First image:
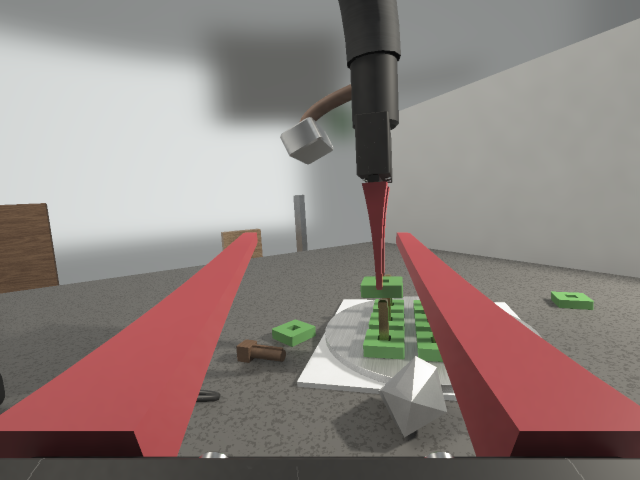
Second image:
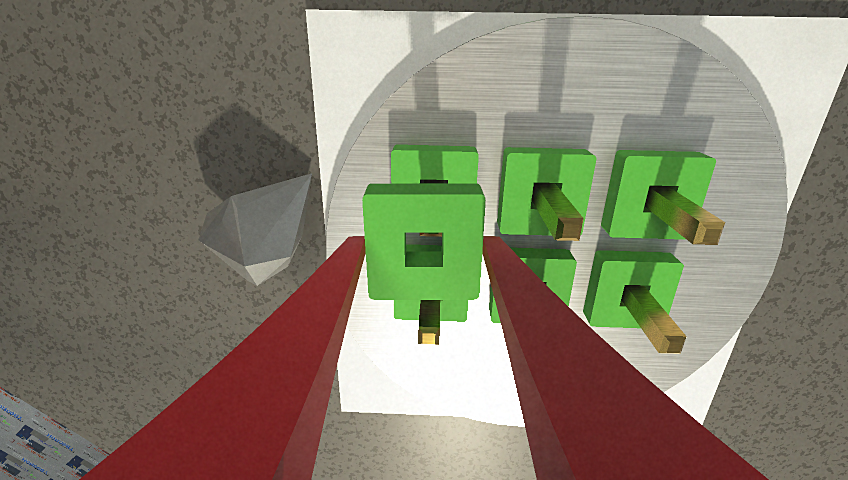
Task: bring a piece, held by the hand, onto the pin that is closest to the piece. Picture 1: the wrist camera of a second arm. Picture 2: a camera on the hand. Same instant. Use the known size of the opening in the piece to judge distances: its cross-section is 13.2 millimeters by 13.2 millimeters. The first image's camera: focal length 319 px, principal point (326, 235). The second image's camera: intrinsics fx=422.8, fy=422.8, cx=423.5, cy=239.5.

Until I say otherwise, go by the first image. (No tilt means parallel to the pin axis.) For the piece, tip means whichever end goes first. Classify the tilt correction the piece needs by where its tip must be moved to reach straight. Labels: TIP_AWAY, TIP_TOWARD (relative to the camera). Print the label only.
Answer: TIP_AWAY
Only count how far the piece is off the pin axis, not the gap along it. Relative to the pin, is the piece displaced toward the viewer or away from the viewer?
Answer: Toward the viewer
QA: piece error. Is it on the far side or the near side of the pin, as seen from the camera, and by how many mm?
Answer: Near side, 3 mm
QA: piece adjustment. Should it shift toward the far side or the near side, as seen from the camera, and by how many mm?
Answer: Far side, 3 mm
